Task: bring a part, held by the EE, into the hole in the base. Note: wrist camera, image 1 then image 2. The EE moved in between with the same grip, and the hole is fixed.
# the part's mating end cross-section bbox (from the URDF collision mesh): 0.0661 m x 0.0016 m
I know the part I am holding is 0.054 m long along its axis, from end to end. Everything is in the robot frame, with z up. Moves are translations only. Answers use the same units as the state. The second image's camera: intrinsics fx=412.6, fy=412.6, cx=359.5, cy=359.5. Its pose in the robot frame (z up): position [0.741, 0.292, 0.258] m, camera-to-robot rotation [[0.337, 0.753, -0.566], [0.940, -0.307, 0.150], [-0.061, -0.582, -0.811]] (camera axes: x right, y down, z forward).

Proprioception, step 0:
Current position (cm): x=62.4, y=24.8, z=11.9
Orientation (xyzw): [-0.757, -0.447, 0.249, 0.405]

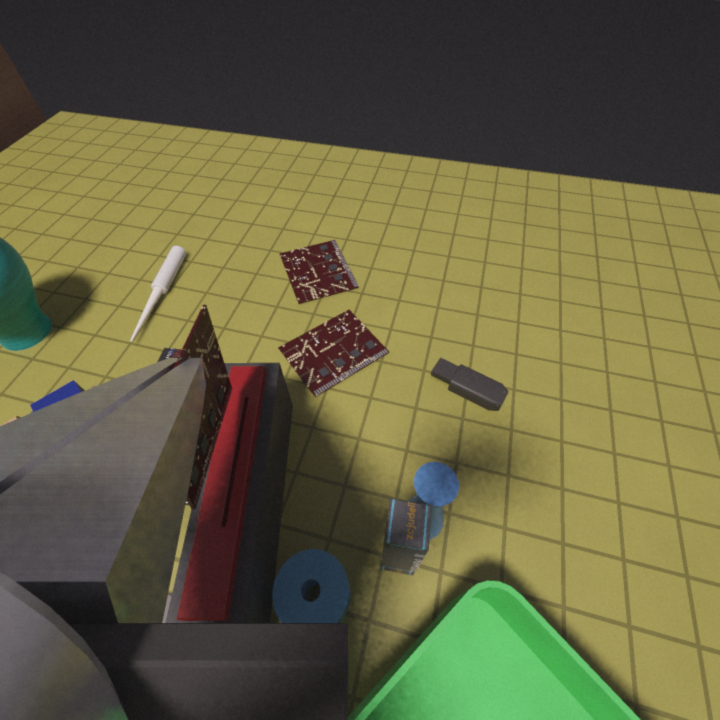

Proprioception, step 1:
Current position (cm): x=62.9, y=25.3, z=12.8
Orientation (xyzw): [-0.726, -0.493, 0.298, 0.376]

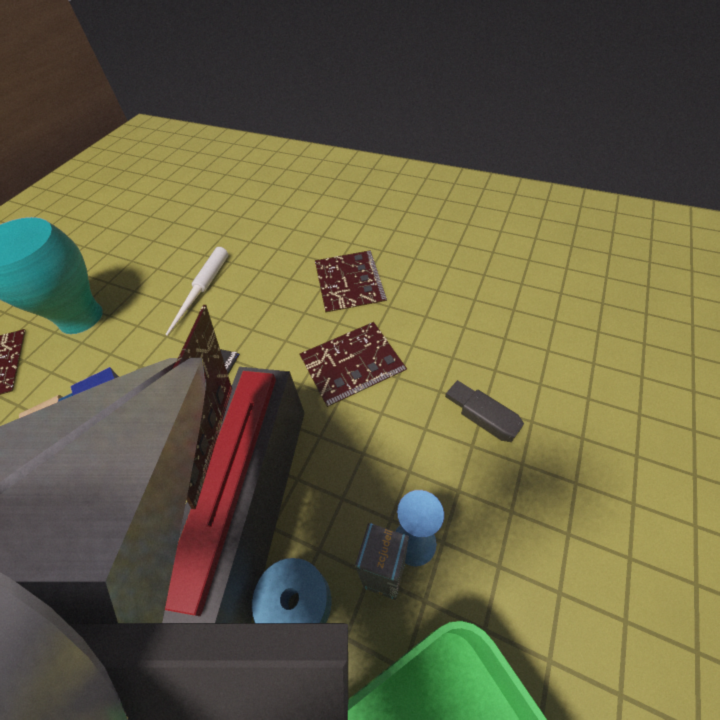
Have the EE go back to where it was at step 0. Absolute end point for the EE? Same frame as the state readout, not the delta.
x=62.4, y=24.8, z=11.9
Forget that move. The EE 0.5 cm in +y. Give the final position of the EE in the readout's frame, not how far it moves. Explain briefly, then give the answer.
Now at x=62.9, y=25.3, z=12.8
Move by x=0.0, y=0.5, z=0.0
x: 62.9 + 0.0 = 62.9
y: 25.3 + 0.5 = 25.8
z: 12.8 + 0.0 = 12.8
Answer: x=62.9, y=25.8, z=12.8
